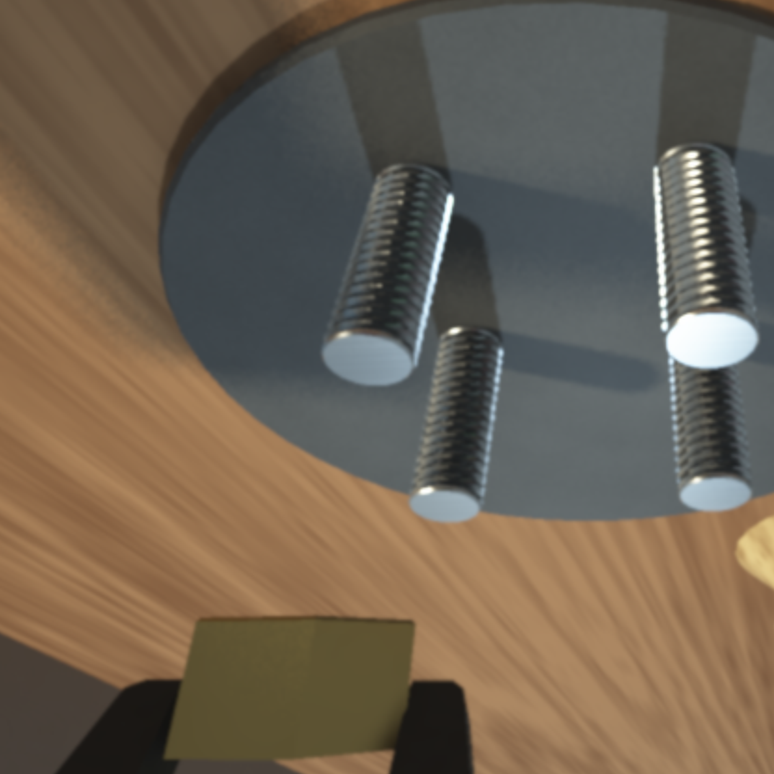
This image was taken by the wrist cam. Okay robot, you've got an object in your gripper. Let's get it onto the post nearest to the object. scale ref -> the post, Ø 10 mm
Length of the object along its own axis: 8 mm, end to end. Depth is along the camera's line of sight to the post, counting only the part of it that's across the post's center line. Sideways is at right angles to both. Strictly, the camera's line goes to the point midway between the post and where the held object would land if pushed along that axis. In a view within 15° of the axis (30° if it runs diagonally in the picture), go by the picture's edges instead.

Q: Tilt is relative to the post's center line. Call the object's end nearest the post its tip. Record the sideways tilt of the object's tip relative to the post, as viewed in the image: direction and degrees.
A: Left, 6°
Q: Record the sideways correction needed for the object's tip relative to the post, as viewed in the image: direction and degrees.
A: Right, 6°
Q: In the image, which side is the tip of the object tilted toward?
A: Left
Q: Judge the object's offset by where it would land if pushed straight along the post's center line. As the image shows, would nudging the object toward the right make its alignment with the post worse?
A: Yes
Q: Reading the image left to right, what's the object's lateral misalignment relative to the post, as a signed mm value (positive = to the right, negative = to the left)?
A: +1 mm
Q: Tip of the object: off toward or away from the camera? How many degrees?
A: Toward, 15°
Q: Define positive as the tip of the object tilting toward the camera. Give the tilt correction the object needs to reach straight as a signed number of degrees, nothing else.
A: -15
